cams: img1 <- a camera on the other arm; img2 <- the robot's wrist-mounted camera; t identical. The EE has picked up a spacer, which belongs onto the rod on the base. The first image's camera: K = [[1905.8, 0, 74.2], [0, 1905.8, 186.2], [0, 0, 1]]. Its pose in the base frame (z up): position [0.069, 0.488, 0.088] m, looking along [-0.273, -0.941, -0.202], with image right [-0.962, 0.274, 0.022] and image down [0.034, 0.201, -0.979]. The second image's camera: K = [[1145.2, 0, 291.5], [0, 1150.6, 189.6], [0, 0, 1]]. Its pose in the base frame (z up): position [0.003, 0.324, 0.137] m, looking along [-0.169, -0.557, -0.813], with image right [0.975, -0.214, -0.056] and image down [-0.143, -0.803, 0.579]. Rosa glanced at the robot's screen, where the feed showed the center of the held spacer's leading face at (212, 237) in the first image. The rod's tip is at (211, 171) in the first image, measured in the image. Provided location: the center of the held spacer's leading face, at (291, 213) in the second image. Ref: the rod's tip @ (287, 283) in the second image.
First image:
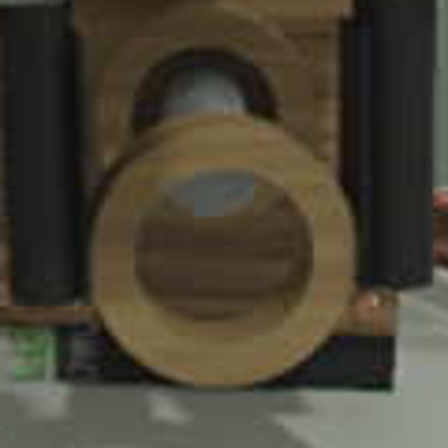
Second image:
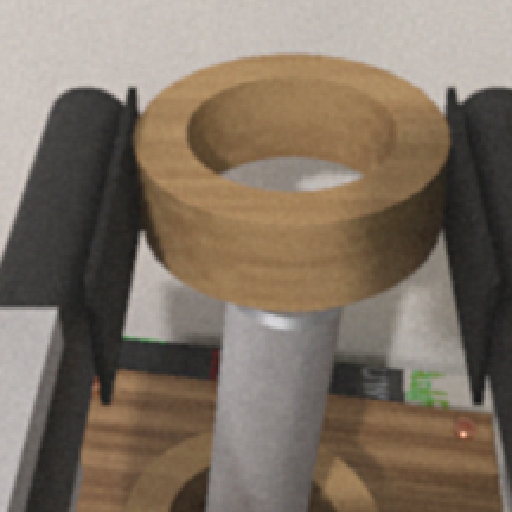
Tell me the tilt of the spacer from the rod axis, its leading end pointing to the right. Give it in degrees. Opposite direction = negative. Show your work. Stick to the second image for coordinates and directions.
Leading end at (291, 213)
10 mm back along its center line: (291, 142)
If it were straight, that would be at (301, 143)
The difference has a component of 9.4 px to the left
At about 8.72 px/mm, that's 9.4 / 8.72 = 1.1 mm
Its rear end leans asin(1.1 / 10) = 6° that way, so its leading end points to the right
=> 6
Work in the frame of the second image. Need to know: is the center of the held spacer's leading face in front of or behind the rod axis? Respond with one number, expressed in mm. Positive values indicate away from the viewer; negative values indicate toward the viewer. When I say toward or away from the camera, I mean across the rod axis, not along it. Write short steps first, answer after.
Leading end at (291, 213), rod at (287, 283)
Gap along the axis ≈ 3.6 mm
Pushed straight on, it lands at (288, 236)
Its miss has a component of 46.3 px away from the viewer
Scale that way ≈ 5.34 px/mm
Offset = 46.3 / 5.34 = 8.7 mm
=> 8.7
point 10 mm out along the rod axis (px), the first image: (212, 185)
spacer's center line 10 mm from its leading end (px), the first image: (222, 255)
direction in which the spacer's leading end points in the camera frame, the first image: [-0.06, -0.20, 0.98]
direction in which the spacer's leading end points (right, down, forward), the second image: [0.00, 0.81, 0.58]
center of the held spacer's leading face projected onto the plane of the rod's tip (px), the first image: (211, 232)
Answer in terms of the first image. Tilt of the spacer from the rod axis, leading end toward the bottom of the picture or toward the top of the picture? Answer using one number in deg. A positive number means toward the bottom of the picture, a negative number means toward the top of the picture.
0
